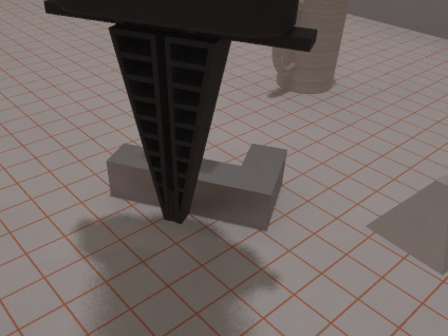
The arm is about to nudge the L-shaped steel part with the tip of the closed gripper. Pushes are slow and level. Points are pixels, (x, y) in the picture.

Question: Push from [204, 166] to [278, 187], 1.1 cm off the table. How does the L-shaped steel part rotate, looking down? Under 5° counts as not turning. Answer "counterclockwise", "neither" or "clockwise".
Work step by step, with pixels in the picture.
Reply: In the picture, it goes mostly right.
The center of mass is at [208, 182]. Projected to the push's height, it's at [207, 187].
The push's line passes above the center of mass.
Pushing right, above the center of mass, turns it clockwise.
Answer: clockwise
